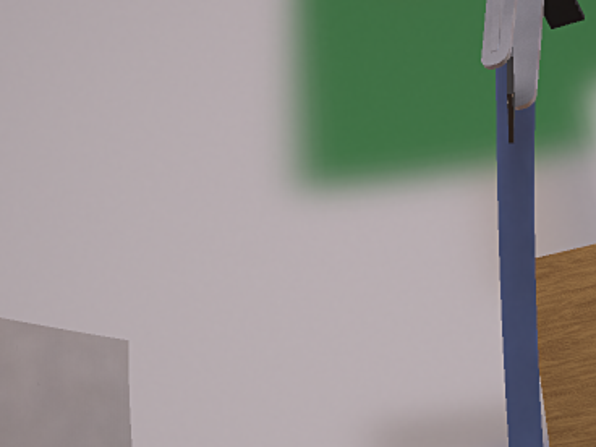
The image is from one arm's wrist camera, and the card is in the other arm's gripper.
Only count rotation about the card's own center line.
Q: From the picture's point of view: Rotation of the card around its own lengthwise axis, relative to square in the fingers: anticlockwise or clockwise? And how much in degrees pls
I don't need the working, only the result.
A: 24° clockwise

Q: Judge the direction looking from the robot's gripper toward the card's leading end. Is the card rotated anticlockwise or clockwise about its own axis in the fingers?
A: Anticlockwise

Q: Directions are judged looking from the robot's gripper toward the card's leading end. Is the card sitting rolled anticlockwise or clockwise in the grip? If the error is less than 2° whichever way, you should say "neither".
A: Anticlockwise

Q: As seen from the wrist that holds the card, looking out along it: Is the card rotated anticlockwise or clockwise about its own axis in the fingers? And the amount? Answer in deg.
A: 24° anticlockwise
